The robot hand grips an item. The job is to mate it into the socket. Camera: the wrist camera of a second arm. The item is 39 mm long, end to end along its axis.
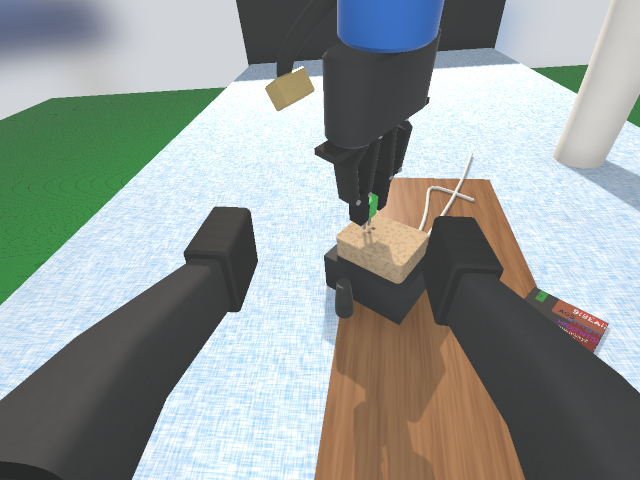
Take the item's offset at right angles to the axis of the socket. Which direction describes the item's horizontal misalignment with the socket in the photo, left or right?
Left
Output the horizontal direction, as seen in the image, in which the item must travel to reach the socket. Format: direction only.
right
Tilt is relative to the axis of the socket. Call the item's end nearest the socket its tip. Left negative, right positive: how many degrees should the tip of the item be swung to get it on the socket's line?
3.1°
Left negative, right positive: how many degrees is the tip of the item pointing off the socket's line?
-3.1°
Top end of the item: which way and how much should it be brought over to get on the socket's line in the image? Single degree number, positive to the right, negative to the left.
-3.1°
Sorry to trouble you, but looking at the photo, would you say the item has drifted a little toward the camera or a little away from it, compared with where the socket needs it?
away
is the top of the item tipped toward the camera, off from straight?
yes
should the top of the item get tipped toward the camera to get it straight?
no
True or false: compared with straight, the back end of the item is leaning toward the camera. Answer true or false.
true
